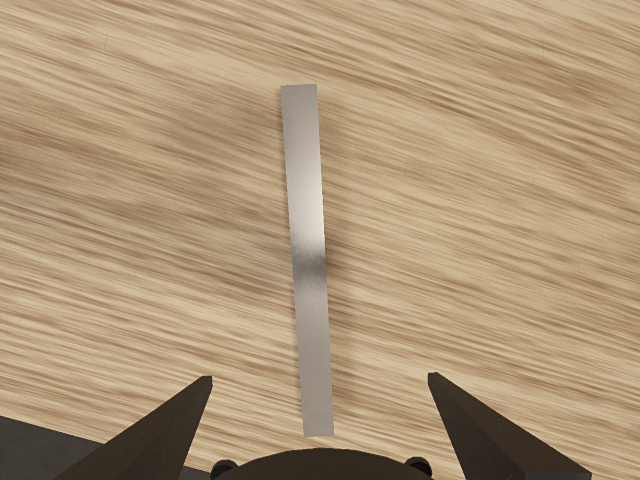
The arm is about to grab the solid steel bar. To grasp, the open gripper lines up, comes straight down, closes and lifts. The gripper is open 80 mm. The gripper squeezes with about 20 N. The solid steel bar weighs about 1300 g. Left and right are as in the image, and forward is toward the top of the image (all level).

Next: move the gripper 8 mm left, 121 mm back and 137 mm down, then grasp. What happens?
It swings in the fingers, since they grip too far from its center of mass.
